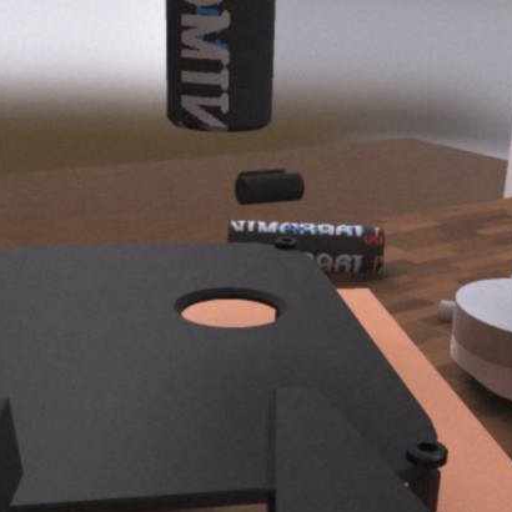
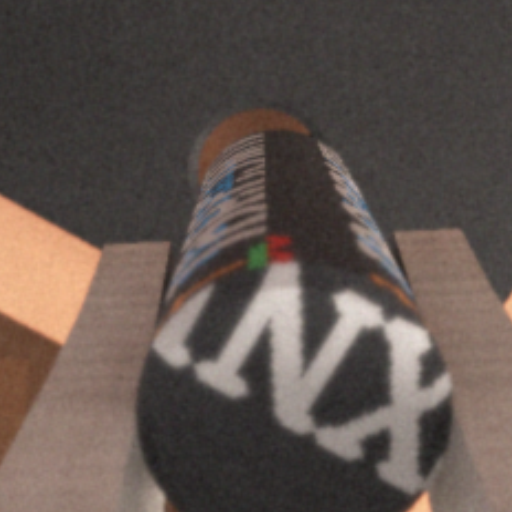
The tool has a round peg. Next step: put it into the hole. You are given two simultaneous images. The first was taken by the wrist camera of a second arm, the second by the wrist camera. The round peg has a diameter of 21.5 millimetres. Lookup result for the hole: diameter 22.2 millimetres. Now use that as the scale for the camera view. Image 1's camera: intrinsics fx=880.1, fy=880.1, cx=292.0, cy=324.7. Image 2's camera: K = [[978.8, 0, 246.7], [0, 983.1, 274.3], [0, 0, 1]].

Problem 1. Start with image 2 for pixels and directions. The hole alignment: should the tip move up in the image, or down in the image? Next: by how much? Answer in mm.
down, 2 mm
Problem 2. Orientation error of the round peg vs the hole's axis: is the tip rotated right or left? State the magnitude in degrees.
0°
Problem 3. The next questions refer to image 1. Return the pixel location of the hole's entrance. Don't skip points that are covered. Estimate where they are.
(231, 306)
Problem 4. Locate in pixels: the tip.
(219, 124)
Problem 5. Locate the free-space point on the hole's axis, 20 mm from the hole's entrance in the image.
(232, 218)
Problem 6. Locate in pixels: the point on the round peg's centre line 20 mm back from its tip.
(220, 22)
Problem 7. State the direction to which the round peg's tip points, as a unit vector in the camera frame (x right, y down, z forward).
[-0.04, 0.93, 0.36]
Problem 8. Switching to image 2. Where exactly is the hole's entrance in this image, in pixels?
(260, 173)
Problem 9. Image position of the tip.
(277, 207)
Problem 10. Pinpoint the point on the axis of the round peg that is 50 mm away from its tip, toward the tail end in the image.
(286, 326)
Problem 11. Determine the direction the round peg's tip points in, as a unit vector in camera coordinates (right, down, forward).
[0.01, -0.27, 0.96]
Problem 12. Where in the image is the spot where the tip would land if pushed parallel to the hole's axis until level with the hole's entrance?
(273, 161)
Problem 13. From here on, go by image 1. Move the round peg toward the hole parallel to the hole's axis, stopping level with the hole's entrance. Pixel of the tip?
(217, 305)
